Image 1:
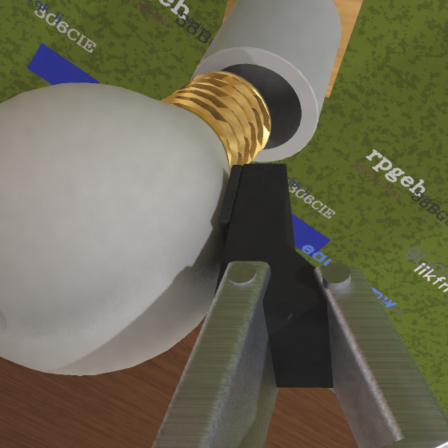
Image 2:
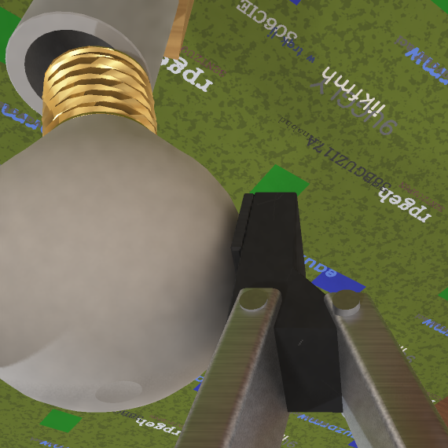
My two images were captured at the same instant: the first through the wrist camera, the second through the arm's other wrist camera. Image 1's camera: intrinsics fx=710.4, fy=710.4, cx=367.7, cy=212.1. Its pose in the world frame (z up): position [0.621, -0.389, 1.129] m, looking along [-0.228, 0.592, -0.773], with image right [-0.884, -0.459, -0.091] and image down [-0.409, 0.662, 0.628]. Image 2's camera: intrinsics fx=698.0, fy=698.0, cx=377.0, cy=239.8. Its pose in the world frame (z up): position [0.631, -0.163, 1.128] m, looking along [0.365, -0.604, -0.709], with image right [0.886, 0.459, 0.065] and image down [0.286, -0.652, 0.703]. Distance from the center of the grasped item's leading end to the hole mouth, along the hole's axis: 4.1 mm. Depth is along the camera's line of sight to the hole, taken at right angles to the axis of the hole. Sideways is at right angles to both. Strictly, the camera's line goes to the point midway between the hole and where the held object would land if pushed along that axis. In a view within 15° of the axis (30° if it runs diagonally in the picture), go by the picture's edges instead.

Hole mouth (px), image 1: (252, 108)
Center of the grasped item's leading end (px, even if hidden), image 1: (229, 115)
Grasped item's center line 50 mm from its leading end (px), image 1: (118, 206)
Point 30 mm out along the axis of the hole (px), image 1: (225, 173)
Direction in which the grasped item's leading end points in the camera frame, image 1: [0.30, -0.49, 0.82]
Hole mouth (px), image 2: (80, 77)
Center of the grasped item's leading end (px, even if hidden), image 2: (98, 85)
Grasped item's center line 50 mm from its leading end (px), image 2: (108, 235)
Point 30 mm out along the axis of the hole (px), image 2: (48, 148)
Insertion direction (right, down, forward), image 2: [-0.07, -0.70, 0.71]
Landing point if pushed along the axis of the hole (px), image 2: (101, 77)
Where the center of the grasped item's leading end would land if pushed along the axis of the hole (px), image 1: (232, 107)
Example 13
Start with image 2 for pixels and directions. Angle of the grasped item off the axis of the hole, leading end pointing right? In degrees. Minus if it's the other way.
-15
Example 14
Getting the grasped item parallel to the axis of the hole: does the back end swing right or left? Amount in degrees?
Left, 15°
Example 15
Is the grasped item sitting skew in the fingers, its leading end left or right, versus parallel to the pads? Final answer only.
Left
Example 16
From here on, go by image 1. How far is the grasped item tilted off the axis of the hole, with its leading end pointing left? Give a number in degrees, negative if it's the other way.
-14
